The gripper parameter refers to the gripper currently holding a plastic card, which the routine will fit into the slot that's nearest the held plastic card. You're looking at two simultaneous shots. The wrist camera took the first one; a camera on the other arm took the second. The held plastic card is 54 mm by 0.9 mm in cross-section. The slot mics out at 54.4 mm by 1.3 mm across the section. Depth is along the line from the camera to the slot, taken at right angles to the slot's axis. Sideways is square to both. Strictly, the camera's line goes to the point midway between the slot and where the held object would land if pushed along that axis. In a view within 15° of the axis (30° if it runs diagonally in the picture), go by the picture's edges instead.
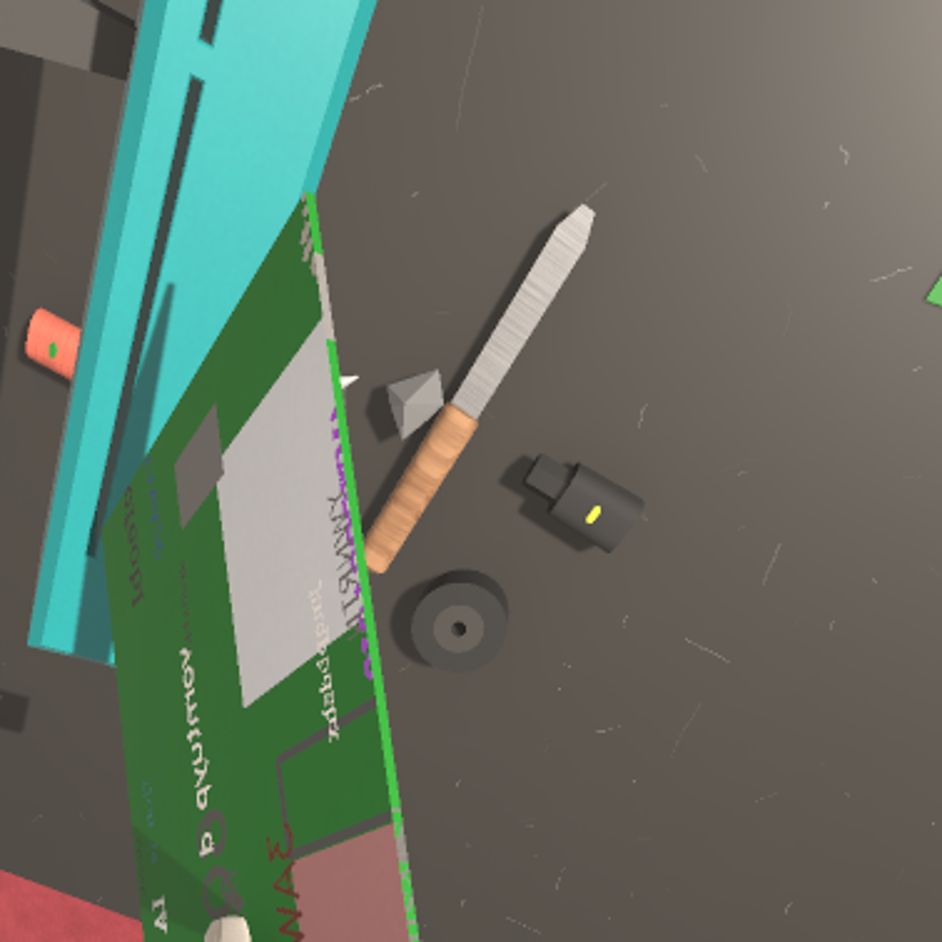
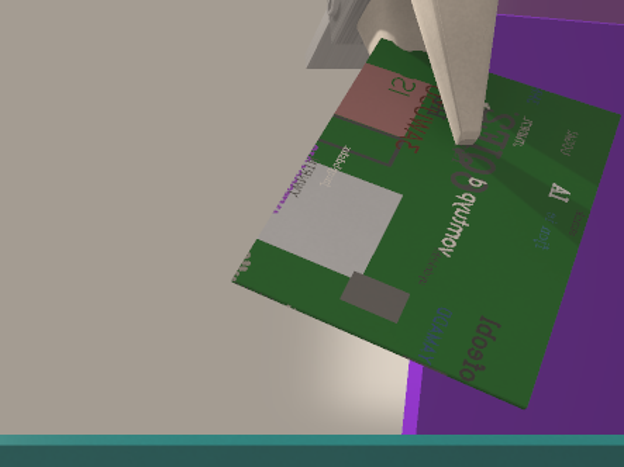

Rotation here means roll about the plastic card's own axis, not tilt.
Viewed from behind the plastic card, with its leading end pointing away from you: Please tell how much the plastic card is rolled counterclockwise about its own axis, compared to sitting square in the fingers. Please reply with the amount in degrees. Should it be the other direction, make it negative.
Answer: -8.6
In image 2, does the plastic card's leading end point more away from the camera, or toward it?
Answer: toward
